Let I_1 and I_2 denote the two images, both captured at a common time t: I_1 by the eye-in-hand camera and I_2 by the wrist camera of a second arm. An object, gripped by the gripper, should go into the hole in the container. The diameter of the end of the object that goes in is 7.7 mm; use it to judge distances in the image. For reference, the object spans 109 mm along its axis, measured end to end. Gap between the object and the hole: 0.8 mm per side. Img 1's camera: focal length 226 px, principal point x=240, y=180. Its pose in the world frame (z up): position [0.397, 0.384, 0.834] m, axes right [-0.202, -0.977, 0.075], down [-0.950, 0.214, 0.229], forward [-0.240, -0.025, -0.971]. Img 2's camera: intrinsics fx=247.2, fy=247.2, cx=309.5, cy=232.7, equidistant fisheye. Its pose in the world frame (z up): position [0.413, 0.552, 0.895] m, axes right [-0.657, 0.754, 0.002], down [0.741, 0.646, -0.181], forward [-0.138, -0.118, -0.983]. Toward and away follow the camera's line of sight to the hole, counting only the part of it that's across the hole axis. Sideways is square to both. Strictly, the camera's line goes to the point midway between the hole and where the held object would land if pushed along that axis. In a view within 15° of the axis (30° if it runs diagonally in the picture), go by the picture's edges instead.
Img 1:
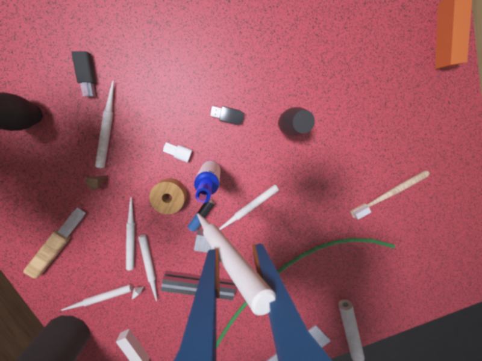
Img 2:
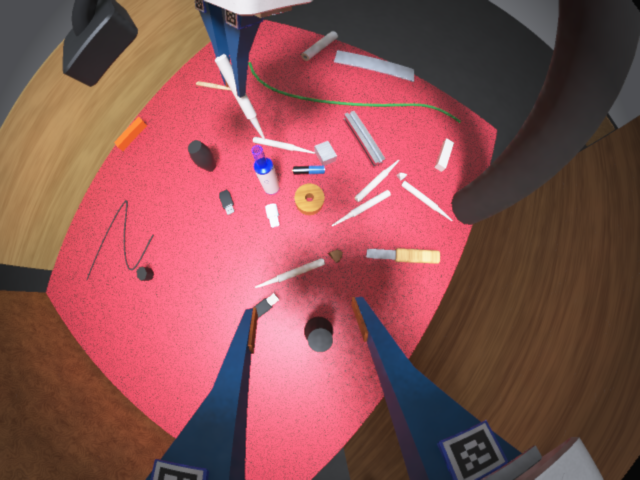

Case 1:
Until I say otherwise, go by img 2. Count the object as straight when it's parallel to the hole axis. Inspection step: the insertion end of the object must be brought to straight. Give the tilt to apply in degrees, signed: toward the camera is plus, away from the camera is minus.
-18°
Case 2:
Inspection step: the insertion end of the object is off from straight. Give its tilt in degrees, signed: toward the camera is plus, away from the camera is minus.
18°
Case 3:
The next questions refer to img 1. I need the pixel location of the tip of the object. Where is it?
x=198, y=214
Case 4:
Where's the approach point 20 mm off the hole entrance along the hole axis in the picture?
x=200, y=203
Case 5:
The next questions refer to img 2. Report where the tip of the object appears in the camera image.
x=264, y=140
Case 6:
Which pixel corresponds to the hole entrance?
x=256, y=149
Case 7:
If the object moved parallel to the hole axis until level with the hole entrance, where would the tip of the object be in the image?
x=266, y=146
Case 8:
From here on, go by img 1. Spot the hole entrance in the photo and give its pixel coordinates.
x=203, y=195
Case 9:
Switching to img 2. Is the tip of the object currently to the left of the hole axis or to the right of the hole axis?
right
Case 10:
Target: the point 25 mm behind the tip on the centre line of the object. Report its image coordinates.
x=256, y=124
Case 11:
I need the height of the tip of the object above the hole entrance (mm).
12.9
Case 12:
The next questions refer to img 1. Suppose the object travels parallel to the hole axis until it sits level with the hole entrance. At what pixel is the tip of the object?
x=199, y=208
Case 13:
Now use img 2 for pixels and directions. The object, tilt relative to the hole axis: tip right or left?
right
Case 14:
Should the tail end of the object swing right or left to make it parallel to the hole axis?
right
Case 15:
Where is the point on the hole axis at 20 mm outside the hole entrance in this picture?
x=253, y=140
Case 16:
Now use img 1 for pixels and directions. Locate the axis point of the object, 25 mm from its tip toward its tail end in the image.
x=206, y=225
